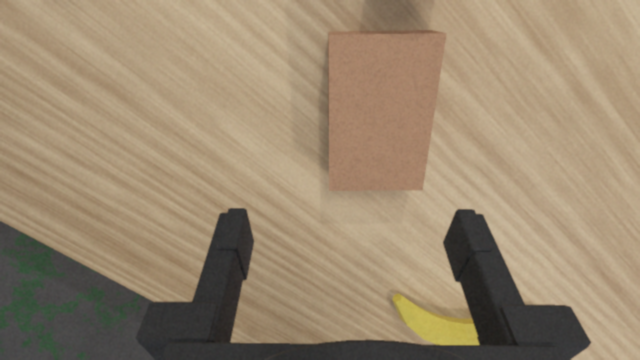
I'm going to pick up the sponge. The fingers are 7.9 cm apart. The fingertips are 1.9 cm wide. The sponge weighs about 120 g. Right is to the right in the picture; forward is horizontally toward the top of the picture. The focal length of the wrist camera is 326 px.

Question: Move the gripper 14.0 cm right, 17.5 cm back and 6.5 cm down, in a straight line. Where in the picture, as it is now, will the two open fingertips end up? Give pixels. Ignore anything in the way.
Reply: (457, 354) and (554, 355)

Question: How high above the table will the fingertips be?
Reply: 4.1 cm

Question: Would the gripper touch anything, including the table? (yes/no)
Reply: no

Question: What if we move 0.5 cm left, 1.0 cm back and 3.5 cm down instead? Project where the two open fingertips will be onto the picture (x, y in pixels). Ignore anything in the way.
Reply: (256, 200) and (411, 201)

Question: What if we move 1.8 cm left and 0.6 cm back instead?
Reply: (208, 237) and (400, 238)

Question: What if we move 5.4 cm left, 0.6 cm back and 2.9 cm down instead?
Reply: (154, 199) and (315, 199)

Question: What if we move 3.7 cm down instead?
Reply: (265, 182) and (423, 182)

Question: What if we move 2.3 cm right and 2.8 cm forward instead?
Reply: (307, 161) and (528, 162)

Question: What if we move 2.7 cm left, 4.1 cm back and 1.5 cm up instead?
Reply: (190, 325) and (377, 327)

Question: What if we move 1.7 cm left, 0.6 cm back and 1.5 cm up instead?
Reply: (198, 263) and (412, 264)

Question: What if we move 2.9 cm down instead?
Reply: (263, 190) and (428, 190)
